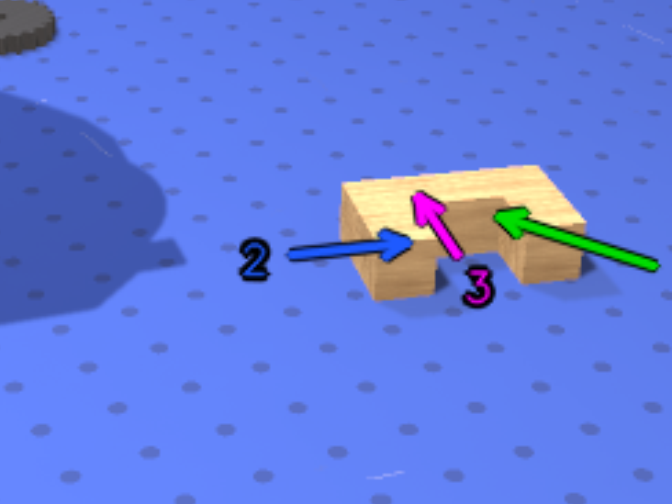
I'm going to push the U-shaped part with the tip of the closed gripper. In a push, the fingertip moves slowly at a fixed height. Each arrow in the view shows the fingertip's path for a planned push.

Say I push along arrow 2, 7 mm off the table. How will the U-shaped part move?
It slides along with almost no turn.
